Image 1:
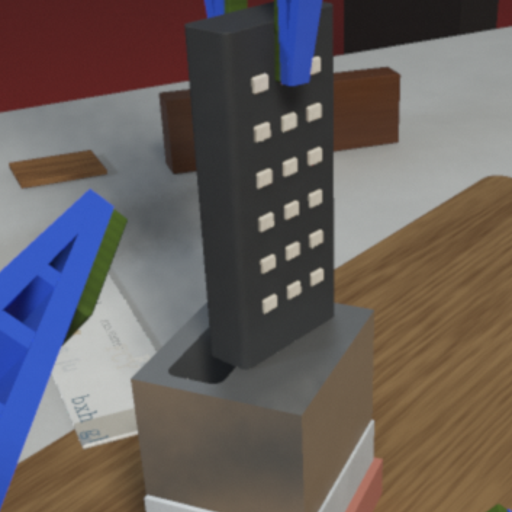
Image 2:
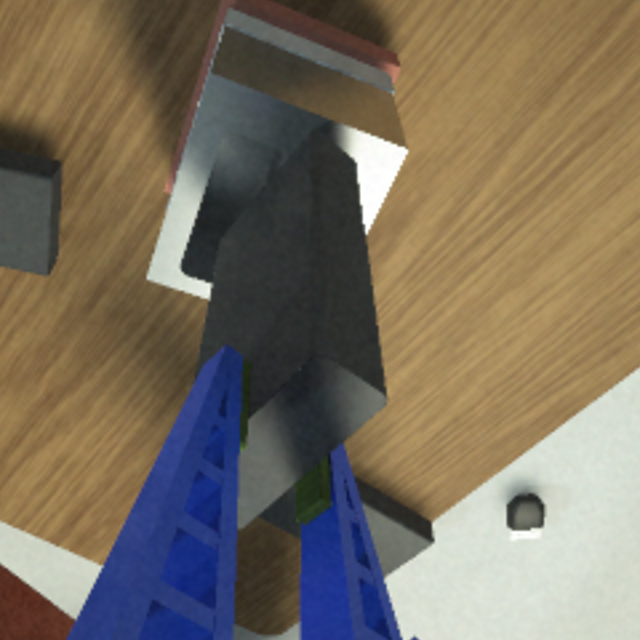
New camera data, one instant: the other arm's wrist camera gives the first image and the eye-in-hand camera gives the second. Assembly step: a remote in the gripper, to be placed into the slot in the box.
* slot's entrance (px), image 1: (225, 341)
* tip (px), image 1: (275, 334)
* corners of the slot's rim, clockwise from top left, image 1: (231, 303), (282, 312), (219, 386), (163, 374)
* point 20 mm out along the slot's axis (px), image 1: (221, 280)
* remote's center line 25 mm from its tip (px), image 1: (271, 257)
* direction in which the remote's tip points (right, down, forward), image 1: [0.00, 0.85, 0.52]
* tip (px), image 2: (285, 205)
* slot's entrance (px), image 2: (231, 216)
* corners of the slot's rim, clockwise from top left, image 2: (225, 129), (292, 154), (236, 292), (177, 272)
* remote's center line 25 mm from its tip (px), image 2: (283, 253)
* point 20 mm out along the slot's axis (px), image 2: (225, 255)
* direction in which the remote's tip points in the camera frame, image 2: [0.01, -0.61, 0.79]
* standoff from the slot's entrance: 0.000 m
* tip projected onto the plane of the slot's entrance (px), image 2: (285, 204)
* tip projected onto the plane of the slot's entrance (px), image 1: (275, 335)
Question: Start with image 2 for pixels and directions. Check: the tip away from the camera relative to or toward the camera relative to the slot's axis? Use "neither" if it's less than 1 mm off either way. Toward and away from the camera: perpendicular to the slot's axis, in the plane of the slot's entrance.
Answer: toward
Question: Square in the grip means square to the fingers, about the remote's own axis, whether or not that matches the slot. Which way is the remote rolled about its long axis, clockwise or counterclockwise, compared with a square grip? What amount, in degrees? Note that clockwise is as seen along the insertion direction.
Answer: 4.9° counterclockwise
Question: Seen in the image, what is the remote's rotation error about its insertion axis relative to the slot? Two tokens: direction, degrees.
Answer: clockwise 17.8
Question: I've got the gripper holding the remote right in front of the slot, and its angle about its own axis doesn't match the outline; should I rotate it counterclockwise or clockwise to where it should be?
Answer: Rotate it 17.8° counterclockwise.
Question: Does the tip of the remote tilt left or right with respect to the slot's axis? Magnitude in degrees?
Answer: 0.0°
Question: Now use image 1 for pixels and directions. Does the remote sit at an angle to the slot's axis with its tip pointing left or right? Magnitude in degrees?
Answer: 0.1° left
